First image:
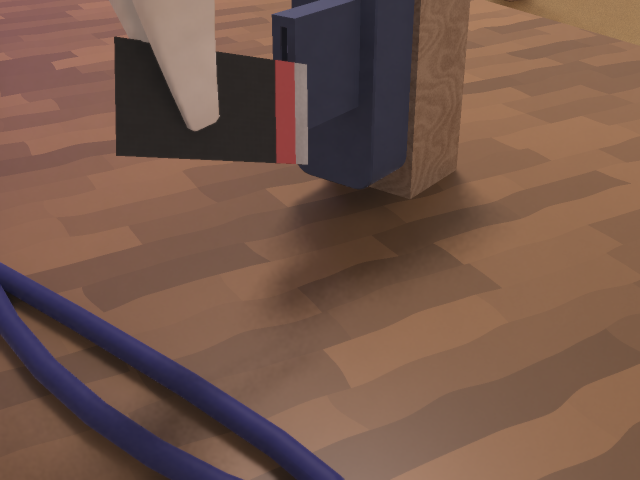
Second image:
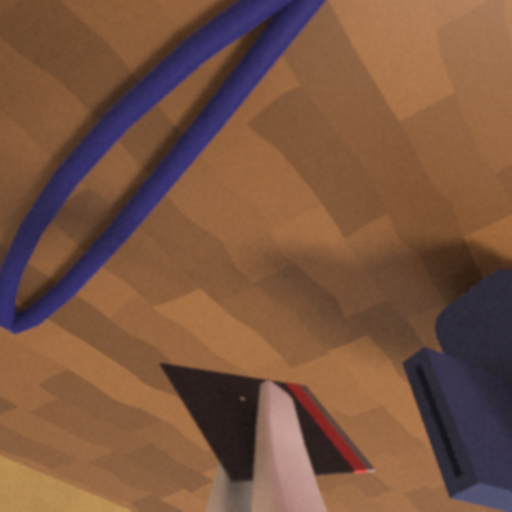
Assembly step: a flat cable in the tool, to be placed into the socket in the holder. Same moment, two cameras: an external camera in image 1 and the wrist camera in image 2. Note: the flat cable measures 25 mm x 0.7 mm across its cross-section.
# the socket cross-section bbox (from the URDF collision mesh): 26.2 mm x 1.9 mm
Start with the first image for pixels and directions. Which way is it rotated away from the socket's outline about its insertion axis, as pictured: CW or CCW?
CCW
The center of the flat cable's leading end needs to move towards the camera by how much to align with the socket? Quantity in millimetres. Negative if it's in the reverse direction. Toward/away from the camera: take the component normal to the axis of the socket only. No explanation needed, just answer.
-14.3
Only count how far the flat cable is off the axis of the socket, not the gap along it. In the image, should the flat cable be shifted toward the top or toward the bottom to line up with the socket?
Toward the top
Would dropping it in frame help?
No
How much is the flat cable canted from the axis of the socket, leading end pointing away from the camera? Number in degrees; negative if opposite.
-5
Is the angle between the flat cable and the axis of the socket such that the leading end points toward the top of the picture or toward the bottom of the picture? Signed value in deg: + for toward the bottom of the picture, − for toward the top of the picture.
22
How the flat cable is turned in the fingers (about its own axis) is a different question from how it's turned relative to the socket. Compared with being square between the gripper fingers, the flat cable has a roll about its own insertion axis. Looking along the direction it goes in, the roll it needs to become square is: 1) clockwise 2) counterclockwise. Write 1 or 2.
1
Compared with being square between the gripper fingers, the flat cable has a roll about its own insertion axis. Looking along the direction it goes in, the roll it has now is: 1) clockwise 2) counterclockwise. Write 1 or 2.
2
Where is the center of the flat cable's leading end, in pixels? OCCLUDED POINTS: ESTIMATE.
[306, 114]
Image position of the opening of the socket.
[284, 76]
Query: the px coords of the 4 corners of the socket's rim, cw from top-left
[280, 27], [286, 28], [287, 122], [282, 121]
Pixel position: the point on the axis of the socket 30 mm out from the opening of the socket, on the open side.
[206, 105]
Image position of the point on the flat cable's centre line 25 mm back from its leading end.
[223, 106]
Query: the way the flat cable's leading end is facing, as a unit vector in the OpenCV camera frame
[0.76, -0.02, 0.65]
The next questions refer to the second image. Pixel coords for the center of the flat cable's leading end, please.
[337, 425]
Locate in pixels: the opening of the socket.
[436, 416]
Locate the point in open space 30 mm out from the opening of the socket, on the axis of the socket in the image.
[337, 384]
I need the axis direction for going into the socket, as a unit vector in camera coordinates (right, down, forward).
[0.82, 0.38, 0.43]
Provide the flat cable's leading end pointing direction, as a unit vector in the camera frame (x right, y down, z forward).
[0.59, 0.32, 0.74]
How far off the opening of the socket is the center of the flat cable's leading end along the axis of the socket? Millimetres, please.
12.9 mm
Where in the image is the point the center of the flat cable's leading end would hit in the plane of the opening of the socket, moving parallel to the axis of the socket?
[376, 436]
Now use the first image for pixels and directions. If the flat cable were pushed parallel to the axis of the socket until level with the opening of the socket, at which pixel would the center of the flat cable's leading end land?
[337, 101]
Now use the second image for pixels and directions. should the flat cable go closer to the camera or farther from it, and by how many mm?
closer to the camera, 16.3 mm
